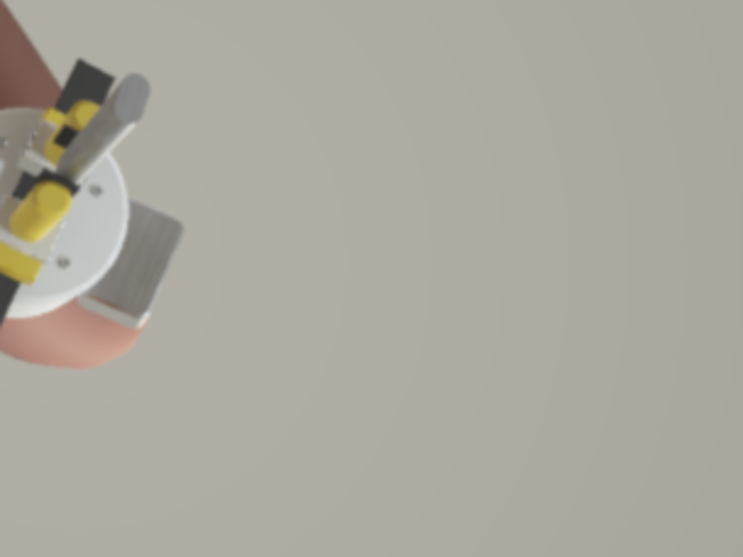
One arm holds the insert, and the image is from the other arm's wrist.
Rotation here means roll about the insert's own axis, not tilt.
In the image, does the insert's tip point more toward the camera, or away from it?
Toward
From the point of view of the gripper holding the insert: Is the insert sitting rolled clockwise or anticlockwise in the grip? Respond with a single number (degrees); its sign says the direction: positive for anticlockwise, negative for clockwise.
-6
